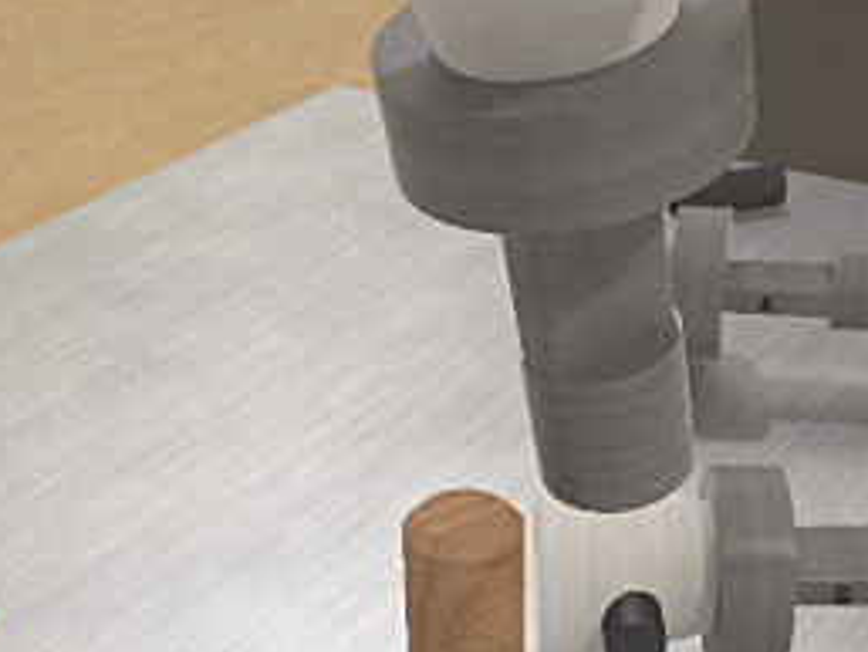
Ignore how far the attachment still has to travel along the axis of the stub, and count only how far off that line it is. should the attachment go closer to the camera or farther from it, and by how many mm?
closer to the camera, 9 mm
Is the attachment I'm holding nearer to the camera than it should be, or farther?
It's farther than it should be.
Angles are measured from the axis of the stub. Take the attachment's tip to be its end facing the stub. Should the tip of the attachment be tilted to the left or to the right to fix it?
The tip should be tilted to the left.
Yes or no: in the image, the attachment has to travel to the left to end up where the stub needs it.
Yes
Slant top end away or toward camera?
away
